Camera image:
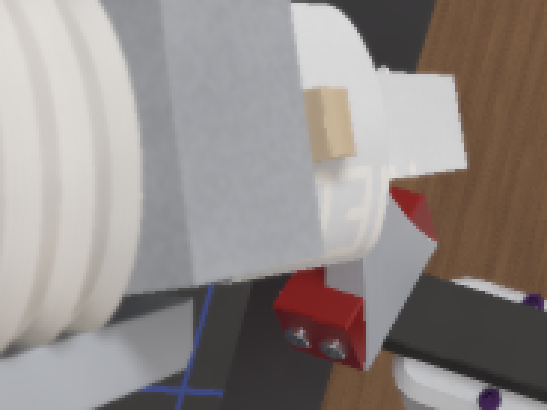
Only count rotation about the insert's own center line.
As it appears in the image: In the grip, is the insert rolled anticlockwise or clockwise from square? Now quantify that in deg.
10.7° anticlockwise
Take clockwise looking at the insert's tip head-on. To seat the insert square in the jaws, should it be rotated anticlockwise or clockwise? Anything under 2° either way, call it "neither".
Anticlockwise
